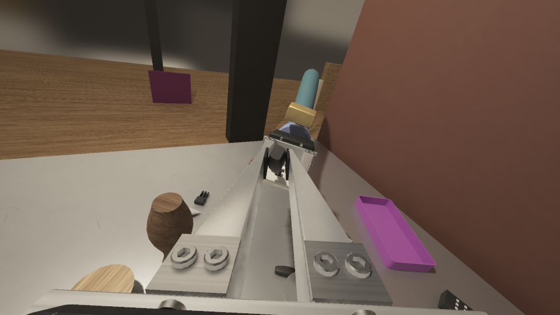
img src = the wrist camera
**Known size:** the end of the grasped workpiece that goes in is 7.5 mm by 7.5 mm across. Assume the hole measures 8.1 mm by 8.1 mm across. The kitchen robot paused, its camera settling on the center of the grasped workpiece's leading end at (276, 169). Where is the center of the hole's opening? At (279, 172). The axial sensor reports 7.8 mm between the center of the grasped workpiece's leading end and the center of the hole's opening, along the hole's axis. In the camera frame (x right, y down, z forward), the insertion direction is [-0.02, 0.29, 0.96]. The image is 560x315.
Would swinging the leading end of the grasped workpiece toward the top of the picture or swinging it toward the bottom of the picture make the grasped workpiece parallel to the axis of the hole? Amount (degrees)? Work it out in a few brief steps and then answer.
Leading end at (276, 169)
50 mm back along its center line: (277, 155)
If it were straight, that would be at (277, 155)
The difference has a component of 0.0 px toward the bottom of the picture
At about 1.33 px/mm, that's 0.0 / 1.33 = 0.0 mm
Its back end leans asin(0.0 / 50) = 0° that way
Answer: 0°
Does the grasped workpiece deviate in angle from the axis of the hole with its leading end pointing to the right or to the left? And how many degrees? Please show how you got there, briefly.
Leading end at (276, 169)
50 mm back along its center line: (277, 155)
If it were straight, that would be at (277, 155)
The difference has a component of 0.0 px to the right
At about 1.38 px/mm, that's 0.0 / 1.38 = 0.0 mm
Its back end leans asin(0.0 / 50) = 0° that way
Answer: 0°
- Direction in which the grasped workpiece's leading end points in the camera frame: [-0.02, 0.29, 0.96]
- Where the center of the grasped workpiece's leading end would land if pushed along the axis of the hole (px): (276, 171)
